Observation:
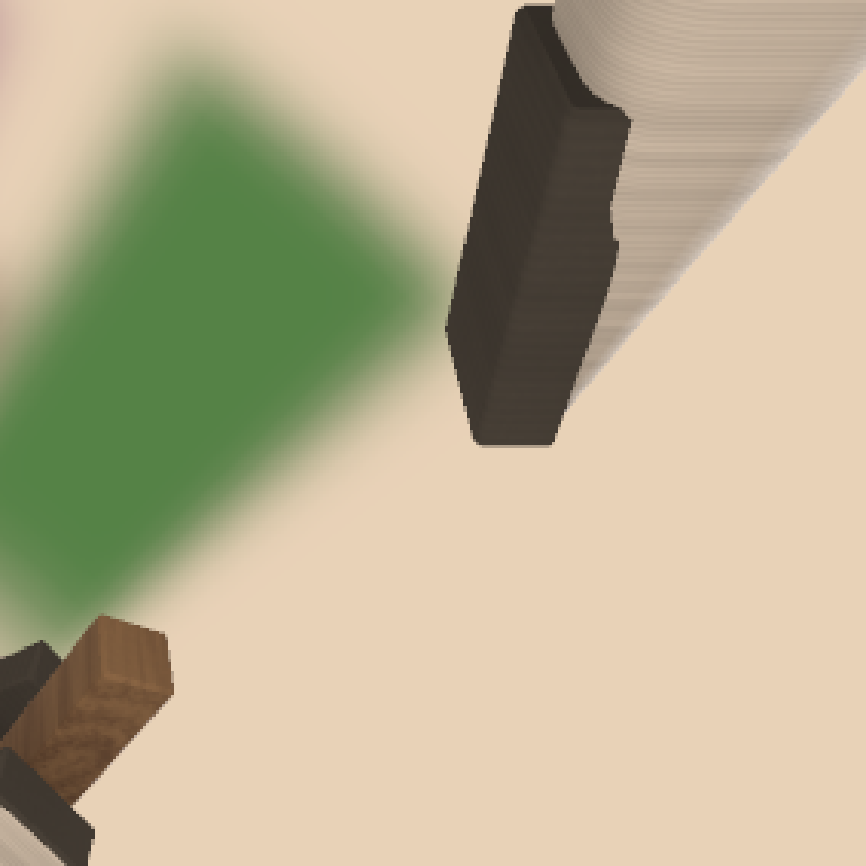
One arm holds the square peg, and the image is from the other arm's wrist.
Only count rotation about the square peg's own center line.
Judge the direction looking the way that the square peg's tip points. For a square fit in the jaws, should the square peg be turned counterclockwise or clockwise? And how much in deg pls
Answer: 15.0° counterclockwise
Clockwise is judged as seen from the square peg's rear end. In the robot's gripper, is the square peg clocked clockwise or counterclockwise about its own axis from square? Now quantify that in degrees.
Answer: 15.0° clockwise
